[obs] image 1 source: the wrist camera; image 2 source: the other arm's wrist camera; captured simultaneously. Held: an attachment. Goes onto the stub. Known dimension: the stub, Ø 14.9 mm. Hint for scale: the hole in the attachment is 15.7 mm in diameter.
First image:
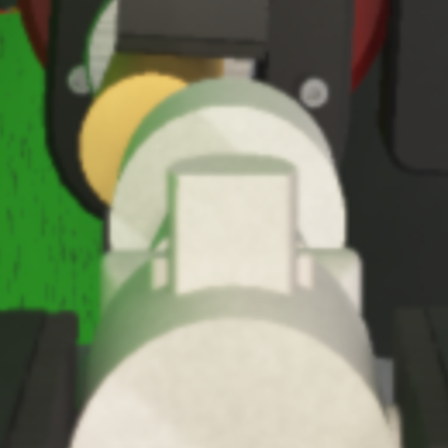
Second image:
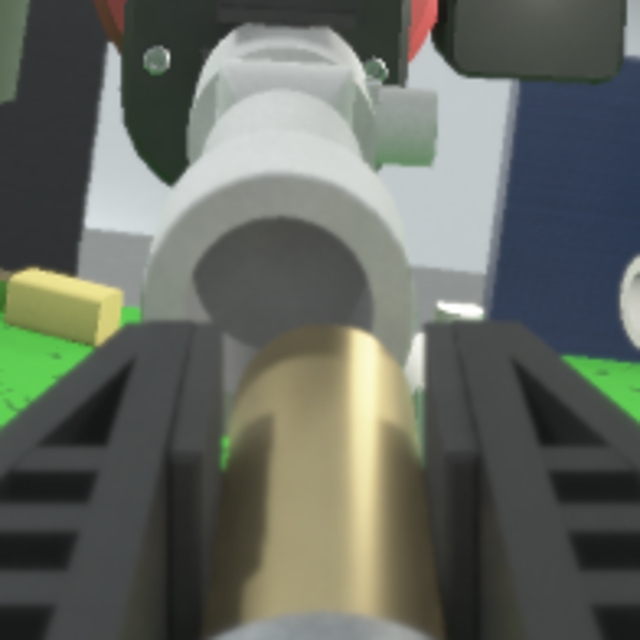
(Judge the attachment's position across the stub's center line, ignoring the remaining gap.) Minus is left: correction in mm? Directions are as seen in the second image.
4.0 mm
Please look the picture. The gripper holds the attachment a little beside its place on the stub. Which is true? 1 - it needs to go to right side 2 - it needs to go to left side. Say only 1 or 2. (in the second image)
1
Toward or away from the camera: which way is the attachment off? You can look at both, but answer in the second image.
Toward the camera
